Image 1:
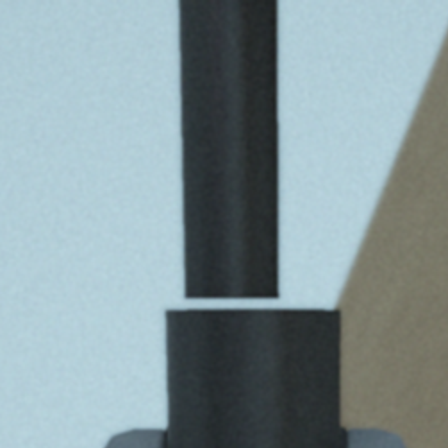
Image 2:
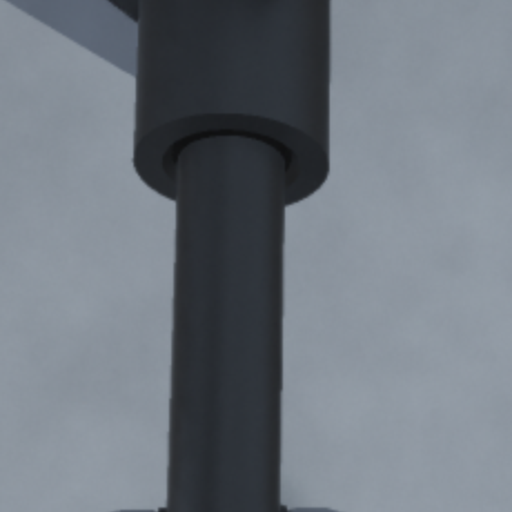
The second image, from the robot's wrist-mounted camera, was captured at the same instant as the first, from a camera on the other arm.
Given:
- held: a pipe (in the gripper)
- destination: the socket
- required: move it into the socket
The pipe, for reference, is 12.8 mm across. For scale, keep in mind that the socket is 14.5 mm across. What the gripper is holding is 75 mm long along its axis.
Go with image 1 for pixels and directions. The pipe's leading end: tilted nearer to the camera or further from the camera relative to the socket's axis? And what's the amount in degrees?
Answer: 0 degrees
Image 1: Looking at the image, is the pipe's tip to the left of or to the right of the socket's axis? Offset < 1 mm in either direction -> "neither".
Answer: Left
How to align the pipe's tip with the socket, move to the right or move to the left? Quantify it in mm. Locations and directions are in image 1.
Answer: 2.8 mm right
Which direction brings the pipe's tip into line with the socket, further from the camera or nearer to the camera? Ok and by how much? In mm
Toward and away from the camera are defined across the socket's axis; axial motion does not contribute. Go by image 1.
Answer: 0.3 mm further
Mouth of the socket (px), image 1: (253, 308)
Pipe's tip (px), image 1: (232, 299)
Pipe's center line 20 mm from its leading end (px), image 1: (230, 143)
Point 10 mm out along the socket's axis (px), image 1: (252, 232)
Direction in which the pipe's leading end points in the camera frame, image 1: [0.00, 0.99, 0.17]
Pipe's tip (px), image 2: (231, 164)
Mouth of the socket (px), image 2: (231, 166)
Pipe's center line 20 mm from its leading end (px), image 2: (227, 322)
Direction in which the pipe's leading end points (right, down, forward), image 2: [0.01, -0.98, 0.19]
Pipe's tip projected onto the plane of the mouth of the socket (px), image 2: (231, 154)
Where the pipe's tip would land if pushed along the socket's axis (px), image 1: (232, 308)
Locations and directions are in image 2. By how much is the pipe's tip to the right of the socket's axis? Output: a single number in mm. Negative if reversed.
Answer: 0.0
